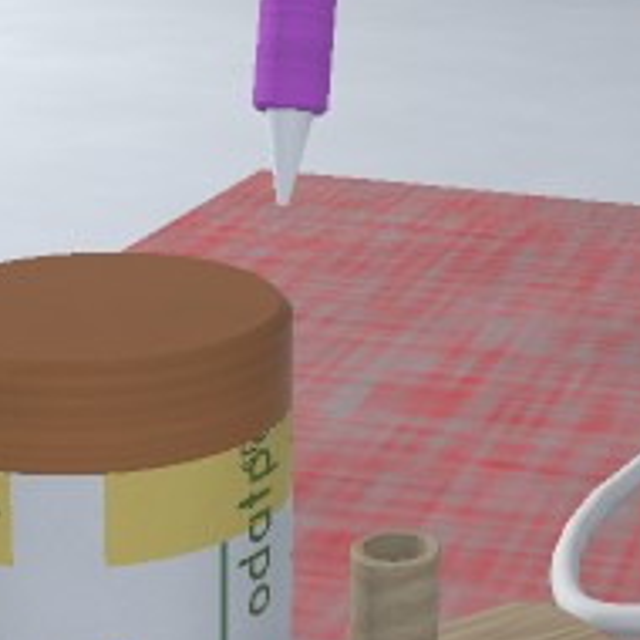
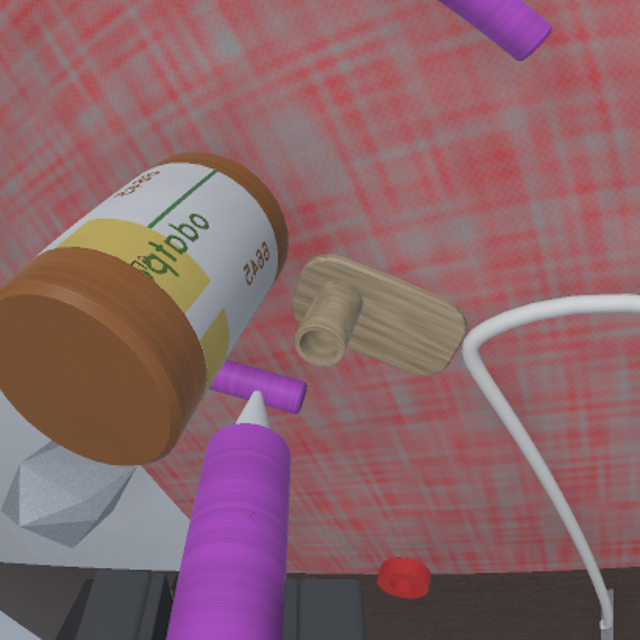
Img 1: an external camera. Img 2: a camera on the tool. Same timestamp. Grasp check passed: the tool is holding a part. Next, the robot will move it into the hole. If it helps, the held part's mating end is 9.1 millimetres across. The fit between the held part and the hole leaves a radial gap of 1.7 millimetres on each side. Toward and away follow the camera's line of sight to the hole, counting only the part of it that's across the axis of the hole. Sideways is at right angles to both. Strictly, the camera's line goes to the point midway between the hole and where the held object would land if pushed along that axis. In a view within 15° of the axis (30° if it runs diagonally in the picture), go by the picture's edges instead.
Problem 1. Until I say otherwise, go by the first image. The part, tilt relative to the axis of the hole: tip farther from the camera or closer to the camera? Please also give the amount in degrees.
18 deg closer
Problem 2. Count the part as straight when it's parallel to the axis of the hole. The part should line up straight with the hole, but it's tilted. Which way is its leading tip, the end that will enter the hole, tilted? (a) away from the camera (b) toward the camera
b
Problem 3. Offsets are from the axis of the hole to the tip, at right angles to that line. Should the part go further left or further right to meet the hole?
right
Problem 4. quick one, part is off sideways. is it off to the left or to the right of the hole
to the left
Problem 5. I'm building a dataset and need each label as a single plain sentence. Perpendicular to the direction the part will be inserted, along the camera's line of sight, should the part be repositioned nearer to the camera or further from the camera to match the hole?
It should be repositioned nearer to the camera.
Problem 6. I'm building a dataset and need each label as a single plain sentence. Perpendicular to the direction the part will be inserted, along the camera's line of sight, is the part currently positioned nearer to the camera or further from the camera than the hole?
It is positioned further from the camera.
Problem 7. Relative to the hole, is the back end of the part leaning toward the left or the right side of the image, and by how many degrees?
Toward the right side, 4 degrees
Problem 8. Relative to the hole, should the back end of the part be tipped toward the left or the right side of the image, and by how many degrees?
Toward the left side, 4 degrees
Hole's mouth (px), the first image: x=395, y=547
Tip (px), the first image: x=282, y=205
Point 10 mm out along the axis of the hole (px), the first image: x=397, y=497
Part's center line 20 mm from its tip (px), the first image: x=290, y=100
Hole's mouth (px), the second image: x=318, y=346
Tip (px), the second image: x=257, y=394
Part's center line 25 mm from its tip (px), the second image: x=244, y=483
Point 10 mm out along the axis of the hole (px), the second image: x=309, y=366
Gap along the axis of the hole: 5.86 cm
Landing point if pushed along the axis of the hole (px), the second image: x=332, y=253
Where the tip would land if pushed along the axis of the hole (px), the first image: x=281, y=493
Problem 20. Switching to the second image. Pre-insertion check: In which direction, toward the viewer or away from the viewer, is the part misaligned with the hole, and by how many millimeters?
Toward the viewer, 32.8 mm
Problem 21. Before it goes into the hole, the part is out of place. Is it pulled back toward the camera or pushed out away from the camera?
Pulled back
